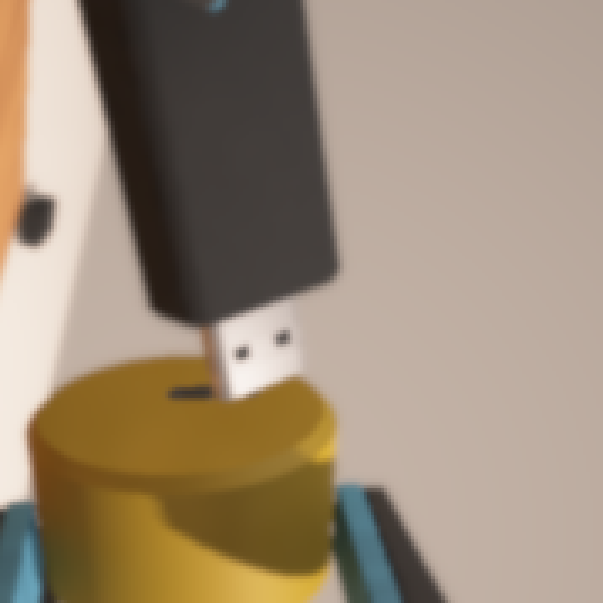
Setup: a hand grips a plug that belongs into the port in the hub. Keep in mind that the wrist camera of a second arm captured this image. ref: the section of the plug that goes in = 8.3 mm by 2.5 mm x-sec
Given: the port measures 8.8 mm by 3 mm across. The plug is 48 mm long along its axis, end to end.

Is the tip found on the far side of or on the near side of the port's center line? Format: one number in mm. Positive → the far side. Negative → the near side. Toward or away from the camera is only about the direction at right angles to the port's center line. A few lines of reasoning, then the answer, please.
Tip at [261, 383], port at [213, 391]
Gap along the axis ≈ 6.6 mm
Pushed straight in, it lands at [261, 457]
Its miss has a component of 66.6 px to the near side
Scale that way ≈ 4.86 px/mm
Offset = 66.6 / 4.86 = 13.7 mm
So: -13.7
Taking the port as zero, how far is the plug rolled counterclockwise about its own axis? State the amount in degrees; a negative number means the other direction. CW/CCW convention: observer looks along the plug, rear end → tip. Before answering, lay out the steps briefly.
Across its tip, its midline runs from [216, 400] to [304, 366]
Matched to the port, that would run from [210, 393] to [312, 372]
So it's rolled about 26° counterclockwise
So: 26
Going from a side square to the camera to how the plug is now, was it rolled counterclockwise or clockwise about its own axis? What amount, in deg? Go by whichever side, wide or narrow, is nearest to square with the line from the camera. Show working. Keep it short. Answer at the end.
Across its tip, its midline runs from [216, 400] to [304, 366]
Square to the camera, that would run from [210, 393] to [313, 373]
So it's rolled about 28° counterclockwise
So: 28° counterclockwise
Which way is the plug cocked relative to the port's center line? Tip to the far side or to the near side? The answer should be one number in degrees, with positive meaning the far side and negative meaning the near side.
-2
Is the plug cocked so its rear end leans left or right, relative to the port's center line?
left
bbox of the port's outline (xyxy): [167, 384, 260, 399]
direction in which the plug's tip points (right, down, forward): [0.19, 0.85, 0.48]
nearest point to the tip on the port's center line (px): [211, 324]
